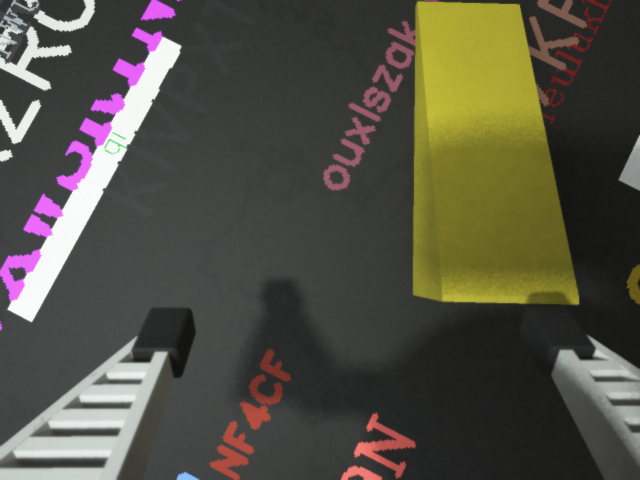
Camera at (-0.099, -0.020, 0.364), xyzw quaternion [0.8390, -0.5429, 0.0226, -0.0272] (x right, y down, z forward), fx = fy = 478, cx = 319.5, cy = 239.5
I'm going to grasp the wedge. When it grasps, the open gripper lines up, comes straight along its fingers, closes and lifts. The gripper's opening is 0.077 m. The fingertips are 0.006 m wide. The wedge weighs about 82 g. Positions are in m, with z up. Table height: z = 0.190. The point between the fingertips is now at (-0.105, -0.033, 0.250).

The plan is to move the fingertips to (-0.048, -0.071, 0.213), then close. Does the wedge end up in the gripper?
Yes.

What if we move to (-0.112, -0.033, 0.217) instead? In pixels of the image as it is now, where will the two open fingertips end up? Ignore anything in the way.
(212, 330) and (466, 329)
